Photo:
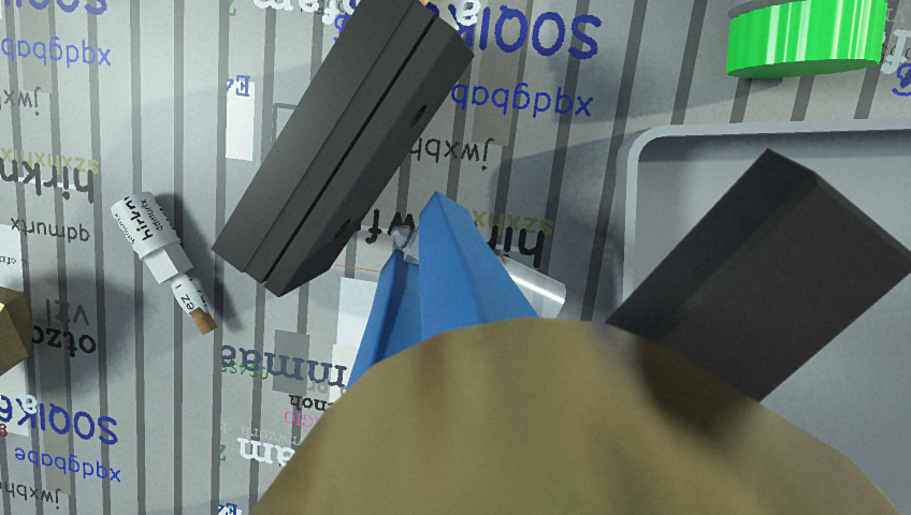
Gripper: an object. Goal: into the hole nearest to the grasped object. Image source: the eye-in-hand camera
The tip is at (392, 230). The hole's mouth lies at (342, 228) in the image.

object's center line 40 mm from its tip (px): (534, 296)
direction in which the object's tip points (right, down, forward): [-0.88, -0.41, -0.26]
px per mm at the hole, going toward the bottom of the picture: 4.3
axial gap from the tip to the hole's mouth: 9.5 mm
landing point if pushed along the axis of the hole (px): (360, 206)
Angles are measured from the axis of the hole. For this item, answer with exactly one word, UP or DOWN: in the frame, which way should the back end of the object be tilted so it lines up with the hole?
DOWN
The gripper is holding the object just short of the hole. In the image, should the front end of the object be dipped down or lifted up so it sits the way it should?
up
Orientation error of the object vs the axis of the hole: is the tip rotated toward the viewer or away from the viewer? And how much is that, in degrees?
toward, 15°
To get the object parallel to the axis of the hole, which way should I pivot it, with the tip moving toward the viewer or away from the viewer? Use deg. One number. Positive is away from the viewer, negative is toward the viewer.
+15
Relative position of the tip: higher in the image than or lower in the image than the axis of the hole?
higher
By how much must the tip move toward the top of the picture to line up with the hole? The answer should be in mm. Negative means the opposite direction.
-6.7
